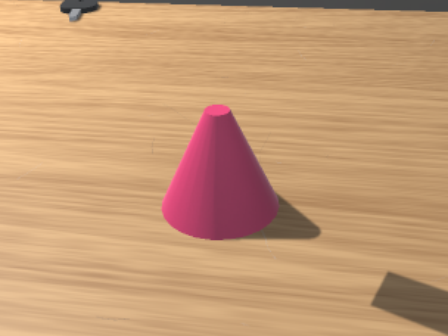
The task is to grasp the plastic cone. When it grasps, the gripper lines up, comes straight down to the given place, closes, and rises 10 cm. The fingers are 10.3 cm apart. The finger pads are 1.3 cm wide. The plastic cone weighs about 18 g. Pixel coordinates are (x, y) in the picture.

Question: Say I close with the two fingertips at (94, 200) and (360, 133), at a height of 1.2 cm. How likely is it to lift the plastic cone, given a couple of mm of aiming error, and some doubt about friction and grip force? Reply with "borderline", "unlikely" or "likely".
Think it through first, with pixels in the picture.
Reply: Way in: clear.
The fingers overlap it by 2.4 cm from their tips.
Width at the pads: 2.9 cm
Once gripped, the pads press on it about 25° from head-on.
Weight: about 18 g
Center of mass: (219, 176), 0.3 cm horizontally from the middle of where it's gripped
The pads can hold that.
Answer: likely
